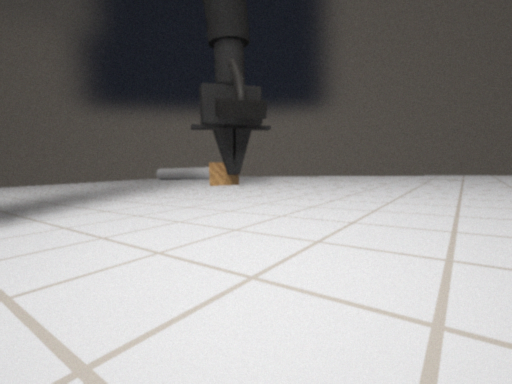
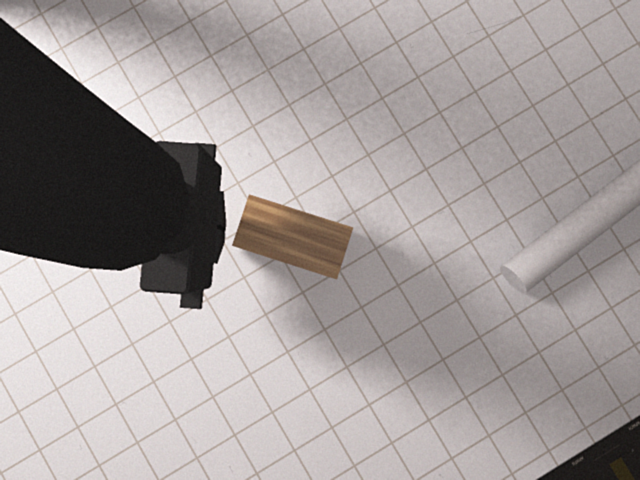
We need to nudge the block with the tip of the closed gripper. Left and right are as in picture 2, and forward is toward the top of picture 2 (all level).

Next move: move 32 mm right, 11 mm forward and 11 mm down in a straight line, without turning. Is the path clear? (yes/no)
no
